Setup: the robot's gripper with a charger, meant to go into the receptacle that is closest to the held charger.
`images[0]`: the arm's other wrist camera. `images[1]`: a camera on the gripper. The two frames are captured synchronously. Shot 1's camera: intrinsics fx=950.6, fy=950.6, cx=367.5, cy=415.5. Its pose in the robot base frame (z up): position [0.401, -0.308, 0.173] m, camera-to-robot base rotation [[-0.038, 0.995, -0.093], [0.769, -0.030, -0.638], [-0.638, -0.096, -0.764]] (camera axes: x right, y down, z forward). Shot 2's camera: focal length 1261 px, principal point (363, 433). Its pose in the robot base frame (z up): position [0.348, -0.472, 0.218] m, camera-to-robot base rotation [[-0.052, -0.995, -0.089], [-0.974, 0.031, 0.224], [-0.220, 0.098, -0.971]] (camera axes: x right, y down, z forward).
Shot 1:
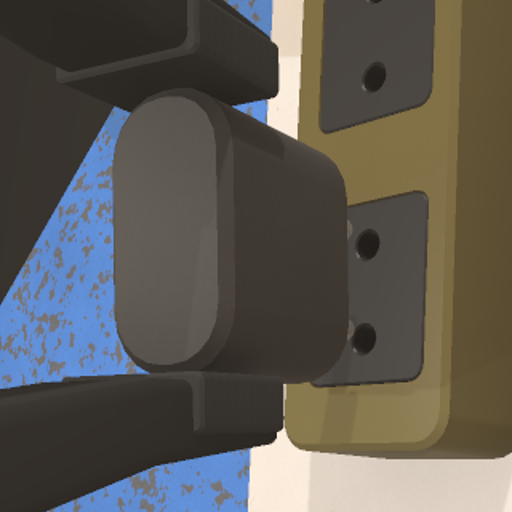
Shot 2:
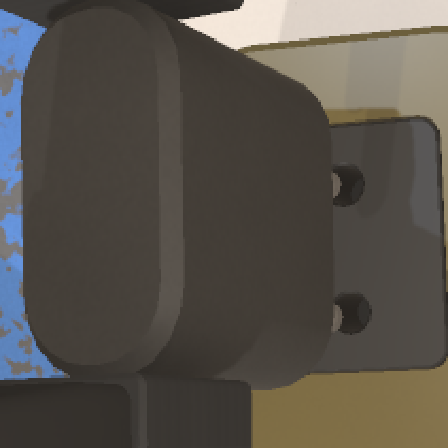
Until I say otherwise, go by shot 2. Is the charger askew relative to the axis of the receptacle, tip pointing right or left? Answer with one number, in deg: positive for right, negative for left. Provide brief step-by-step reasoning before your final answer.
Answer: Tip at (329, 252)
50 mm back along its center line: (115, 194)
If it were straight, that would be at (214, 233)
The difference has a component of 103.1 px left
At about 8.72 px/mm, that's 103.1 / 8.72 = 11.8 mm
Its rear end leans asin(11.8 / 50) = 14° that way, so its tip points right
Answer: 14

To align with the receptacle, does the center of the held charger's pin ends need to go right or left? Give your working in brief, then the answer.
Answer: Tip at (329, 252), receptacle at (346, 248)
Gap along the axis ≈ 7.3 mm
Pushed straight in, it lands at (341, 254)
Its miss has a component of 5.3 px left
Scale that way ≈ 6.47 px/mm
Offset = 5.3 / 6.47 = 0.8 mm
Answer: right

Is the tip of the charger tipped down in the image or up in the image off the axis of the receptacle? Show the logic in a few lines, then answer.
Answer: Tip at (329, 252)
50 mm back along its center line: (115, 194)
If it were straight, that would be at (214, 233)
The difference has a component of 42.0 px up in the image
At about 9.43 px/mm, that's 42.0 / 9.43 = 4.5 mm
Its rear end leans asin(4.5 / 50) = 5° that way, so its tip points down in the image
Answer: down

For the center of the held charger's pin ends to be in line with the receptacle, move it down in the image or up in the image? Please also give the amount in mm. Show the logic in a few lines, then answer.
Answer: Tip at (329, 252), receptacle at (346, 248)
Gap along the axis ≈ 7.3 mm
Pushed straight in, it lands at (341, 254)
Its miss has a component of 5.4 px down in the image
Scale that way ≈ 6.74 px/mm
Offset = 5.4 / 6.74 = 0.8 mm
Answer: 0.8 mm up

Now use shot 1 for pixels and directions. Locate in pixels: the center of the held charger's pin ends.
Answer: (344, 280)

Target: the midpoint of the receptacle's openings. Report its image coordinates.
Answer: (365, 292)

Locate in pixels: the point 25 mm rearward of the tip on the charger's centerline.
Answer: (275, 261)

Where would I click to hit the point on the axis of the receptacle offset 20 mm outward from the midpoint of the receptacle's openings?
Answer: (295, 270)

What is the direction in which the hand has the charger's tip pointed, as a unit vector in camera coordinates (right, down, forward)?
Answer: [0.44, 0.00, 0.90]

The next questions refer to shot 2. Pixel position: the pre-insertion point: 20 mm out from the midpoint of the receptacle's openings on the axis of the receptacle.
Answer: (312, 242)

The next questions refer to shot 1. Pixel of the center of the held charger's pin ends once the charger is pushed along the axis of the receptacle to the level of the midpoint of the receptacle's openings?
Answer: (368, 287)
